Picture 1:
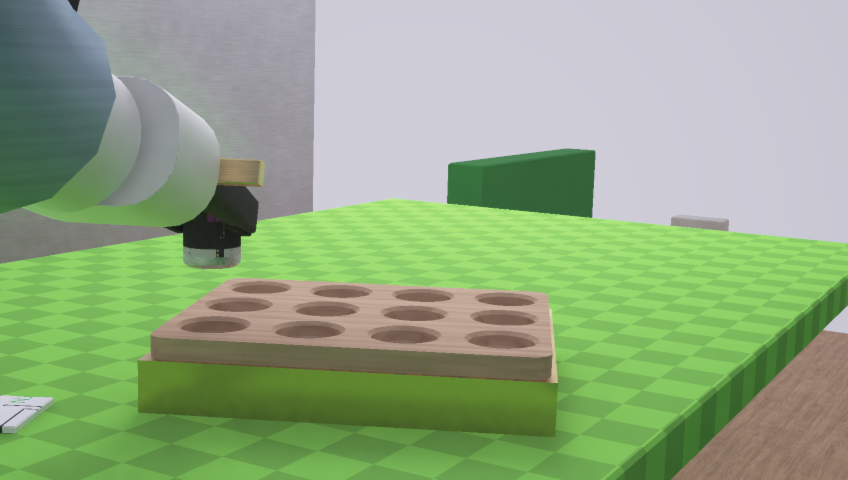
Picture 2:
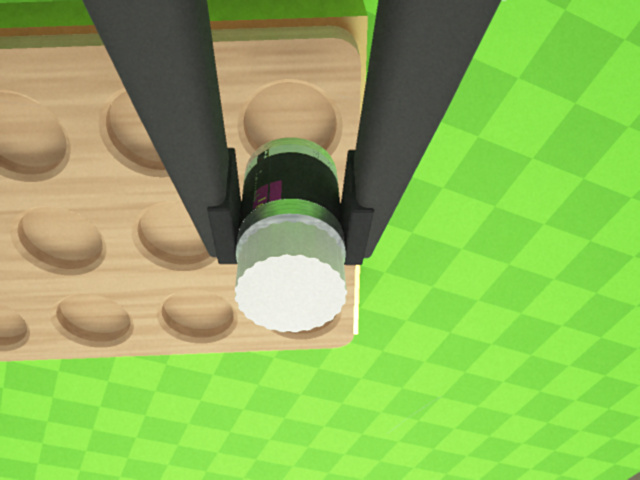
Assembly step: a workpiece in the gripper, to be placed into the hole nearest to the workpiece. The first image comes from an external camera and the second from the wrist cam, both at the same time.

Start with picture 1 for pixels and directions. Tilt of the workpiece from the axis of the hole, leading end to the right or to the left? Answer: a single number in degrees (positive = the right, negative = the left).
0
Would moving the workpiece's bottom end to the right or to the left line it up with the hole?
right
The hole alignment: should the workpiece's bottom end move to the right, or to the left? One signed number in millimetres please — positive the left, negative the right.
-0.9
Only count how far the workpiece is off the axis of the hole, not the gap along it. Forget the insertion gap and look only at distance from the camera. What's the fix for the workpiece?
Move it away from the camera.
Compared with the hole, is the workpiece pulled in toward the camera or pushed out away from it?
Pulled in
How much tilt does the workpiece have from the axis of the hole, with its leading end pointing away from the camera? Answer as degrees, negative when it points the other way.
-1
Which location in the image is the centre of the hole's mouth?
[214, 324]
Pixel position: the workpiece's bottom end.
[212, 264]
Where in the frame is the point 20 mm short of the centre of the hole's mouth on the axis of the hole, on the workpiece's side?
[214, 285]
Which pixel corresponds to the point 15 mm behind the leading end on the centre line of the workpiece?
[212, 235]
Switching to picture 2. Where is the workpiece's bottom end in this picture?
[291, 173]
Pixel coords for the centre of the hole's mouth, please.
[290, 128]
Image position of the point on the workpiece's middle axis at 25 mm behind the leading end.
[291, 225]
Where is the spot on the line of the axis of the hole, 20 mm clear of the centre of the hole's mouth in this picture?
[289, 159]
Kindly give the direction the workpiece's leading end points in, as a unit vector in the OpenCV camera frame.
[-0.04, -0.66, 0.75]
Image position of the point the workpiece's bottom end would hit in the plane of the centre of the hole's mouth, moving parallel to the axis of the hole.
[291, 125]
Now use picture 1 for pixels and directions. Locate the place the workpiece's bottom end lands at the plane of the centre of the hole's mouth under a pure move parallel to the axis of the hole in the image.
[212, 324]
